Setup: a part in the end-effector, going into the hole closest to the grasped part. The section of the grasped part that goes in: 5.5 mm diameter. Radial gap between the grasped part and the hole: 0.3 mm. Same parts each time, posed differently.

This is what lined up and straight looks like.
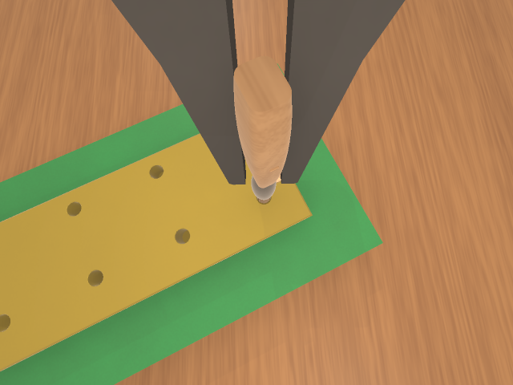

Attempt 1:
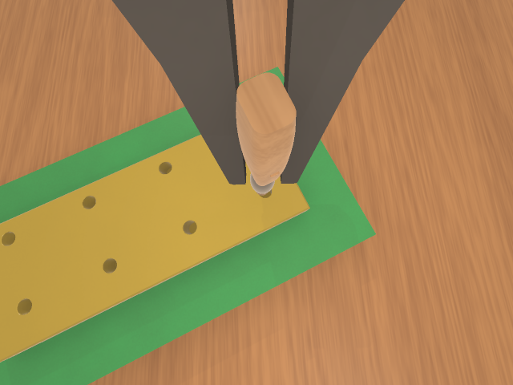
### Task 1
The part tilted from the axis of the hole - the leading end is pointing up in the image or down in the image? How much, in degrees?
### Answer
5 degrees up
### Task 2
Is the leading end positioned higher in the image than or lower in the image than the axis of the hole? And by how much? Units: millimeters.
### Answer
1 mm lower
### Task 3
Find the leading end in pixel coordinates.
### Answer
(262, 189)

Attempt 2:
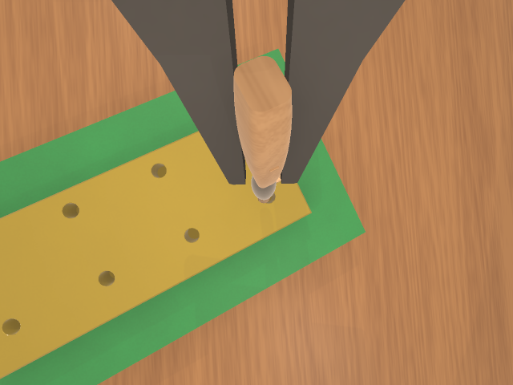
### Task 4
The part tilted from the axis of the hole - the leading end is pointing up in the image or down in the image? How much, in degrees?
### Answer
11 degrees down
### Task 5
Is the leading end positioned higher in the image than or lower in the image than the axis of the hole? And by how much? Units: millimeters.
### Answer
0 mm
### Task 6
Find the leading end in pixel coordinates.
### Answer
(263, 196)

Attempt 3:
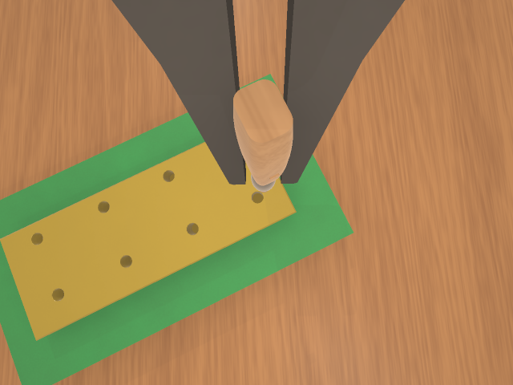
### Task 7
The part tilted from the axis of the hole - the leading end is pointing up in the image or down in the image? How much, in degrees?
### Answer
0 degrees
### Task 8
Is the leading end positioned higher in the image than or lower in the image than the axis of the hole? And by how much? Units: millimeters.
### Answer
3 mm higher
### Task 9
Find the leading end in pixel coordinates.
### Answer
(263, 186)

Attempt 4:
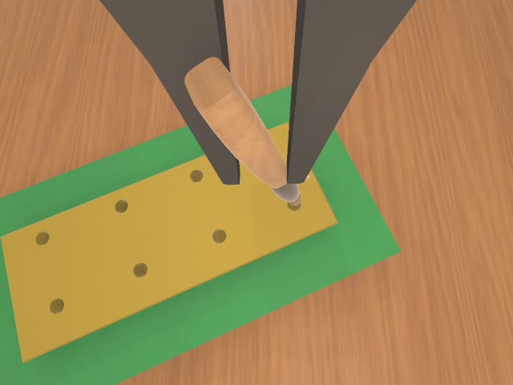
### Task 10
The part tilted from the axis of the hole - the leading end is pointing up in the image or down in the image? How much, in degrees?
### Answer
2 degrees down
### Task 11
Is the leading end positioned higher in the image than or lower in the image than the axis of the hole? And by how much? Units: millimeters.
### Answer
0 mm
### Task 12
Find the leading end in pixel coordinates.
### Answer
(294, 199)

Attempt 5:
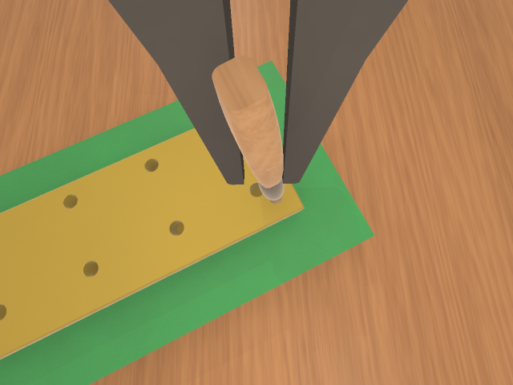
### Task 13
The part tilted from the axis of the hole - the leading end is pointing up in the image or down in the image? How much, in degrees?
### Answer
0 degrees
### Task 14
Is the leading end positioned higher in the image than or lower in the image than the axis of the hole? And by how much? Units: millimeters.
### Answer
4 mm lower
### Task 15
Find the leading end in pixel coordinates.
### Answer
(275, 197)

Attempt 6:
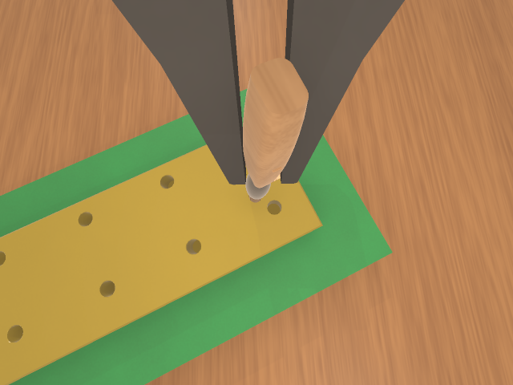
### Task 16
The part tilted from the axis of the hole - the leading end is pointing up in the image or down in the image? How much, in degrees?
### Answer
0 degrees
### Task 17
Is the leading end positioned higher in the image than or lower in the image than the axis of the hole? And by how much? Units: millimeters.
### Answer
4 mm higher
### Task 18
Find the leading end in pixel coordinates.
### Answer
(255, 196)

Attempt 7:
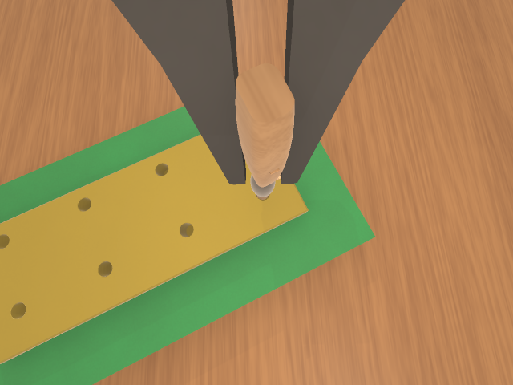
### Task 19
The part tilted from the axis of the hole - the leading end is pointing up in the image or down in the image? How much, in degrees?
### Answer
2 degrees up
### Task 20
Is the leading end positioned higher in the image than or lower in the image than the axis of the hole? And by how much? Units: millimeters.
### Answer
1 mm lower
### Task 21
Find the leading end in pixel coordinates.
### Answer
(262, 193)
